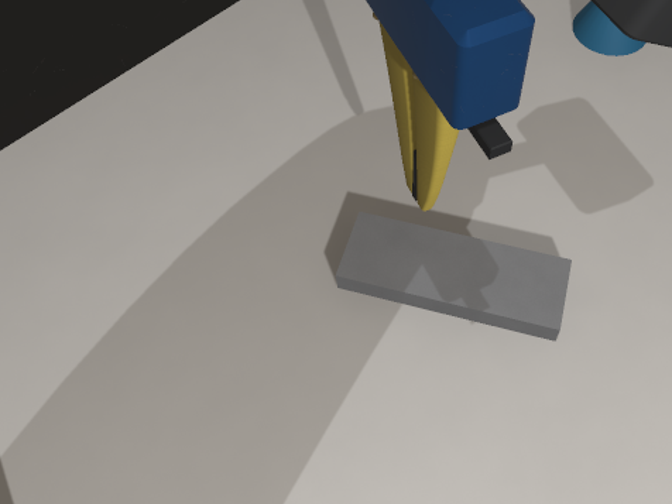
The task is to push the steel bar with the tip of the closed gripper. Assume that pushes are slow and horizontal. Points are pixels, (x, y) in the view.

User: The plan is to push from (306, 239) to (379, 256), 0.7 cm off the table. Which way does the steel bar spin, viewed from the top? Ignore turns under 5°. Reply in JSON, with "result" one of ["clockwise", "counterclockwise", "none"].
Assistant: {"result": "none"}
